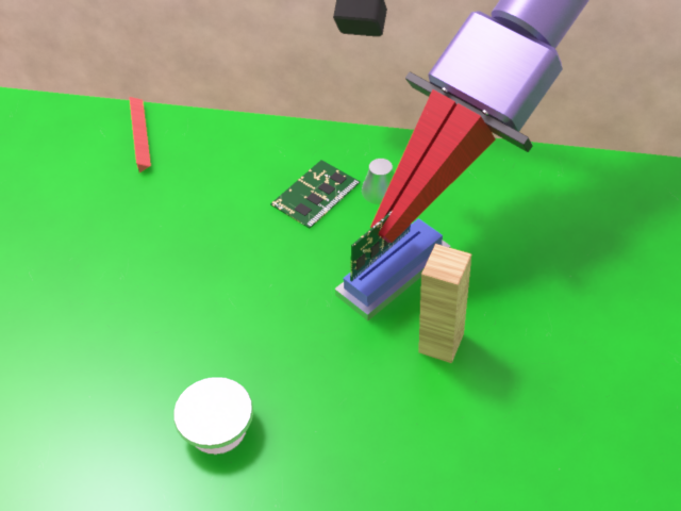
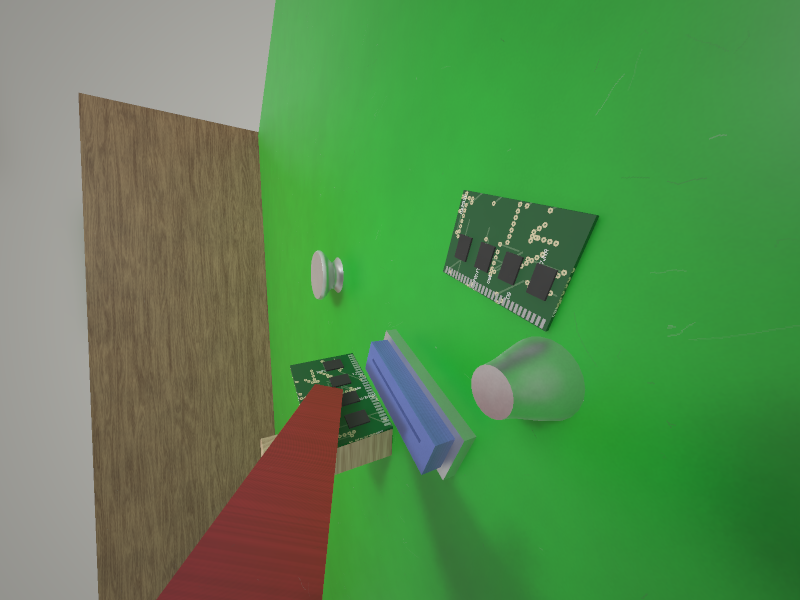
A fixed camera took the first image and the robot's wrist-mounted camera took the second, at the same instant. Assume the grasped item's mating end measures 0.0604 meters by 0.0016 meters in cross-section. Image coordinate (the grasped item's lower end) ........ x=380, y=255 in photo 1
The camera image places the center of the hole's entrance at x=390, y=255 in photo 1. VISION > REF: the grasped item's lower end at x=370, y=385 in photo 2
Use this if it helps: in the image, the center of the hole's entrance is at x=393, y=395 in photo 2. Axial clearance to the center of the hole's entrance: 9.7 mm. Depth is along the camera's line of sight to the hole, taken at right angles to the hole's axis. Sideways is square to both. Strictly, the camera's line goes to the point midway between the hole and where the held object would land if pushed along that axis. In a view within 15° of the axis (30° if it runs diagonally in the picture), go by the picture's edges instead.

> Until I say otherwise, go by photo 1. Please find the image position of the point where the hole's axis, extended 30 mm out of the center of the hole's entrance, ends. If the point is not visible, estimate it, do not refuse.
x=390, y=227
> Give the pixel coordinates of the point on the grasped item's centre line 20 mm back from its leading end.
x=381, y=237
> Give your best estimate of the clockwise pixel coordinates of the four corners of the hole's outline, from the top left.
x=358, y=278, x=418, y=230, x=421, y=232, x=361, y=280
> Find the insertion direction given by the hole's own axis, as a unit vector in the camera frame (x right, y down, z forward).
[0.04, 0.64, 0.77]
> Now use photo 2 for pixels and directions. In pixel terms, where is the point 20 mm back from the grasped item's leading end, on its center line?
x=336, y=394
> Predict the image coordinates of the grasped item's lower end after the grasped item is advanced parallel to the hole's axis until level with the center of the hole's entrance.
x=384, y=382
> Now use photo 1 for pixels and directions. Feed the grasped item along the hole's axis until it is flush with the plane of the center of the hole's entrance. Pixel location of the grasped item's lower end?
x=380, y=264
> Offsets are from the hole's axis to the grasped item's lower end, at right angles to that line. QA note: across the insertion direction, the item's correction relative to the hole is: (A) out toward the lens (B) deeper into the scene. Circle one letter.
B
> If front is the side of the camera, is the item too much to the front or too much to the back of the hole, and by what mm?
Too much to the front, 8 mm.
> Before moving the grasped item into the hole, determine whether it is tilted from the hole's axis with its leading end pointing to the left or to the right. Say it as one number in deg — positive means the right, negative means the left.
-3
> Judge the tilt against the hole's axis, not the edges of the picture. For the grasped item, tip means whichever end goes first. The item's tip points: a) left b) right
a
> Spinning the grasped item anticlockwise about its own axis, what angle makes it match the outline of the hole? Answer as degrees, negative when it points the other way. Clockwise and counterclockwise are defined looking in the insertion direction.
-3
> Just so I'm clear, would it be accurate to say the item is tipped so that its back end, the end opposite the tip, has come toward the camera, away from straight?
Yes
